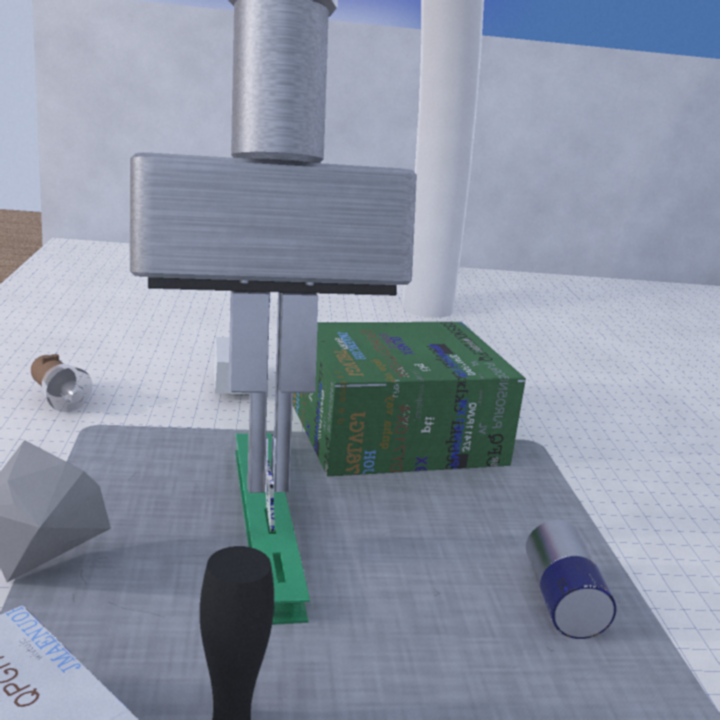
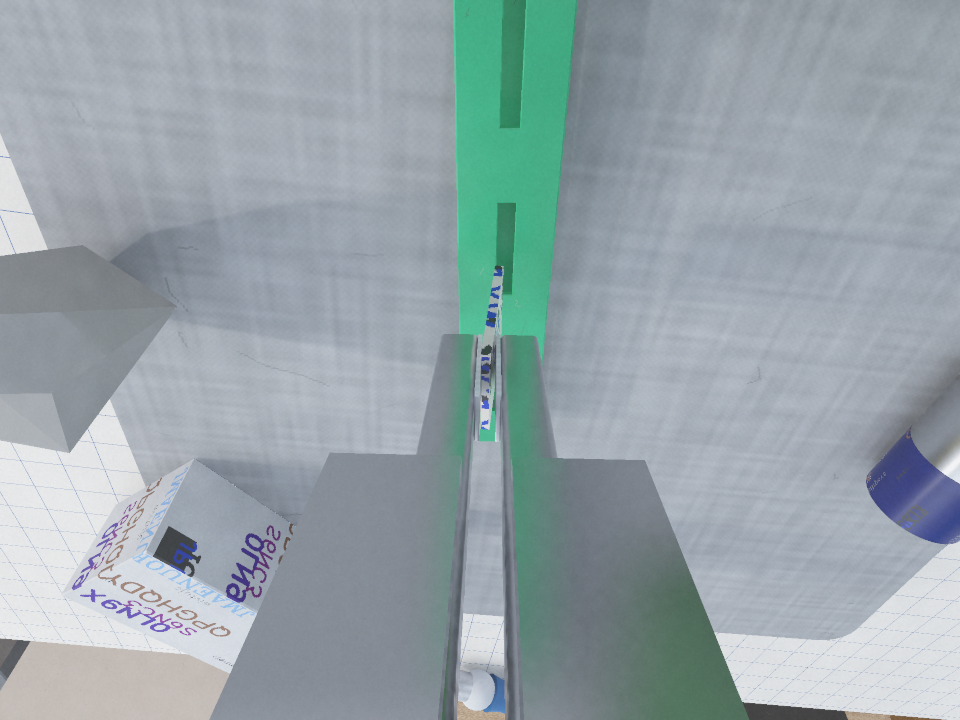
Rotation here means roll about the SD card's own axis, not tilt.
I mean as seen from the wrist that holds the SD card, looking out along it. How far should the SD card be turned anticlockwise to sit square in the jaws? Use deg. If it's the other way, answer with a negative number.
0
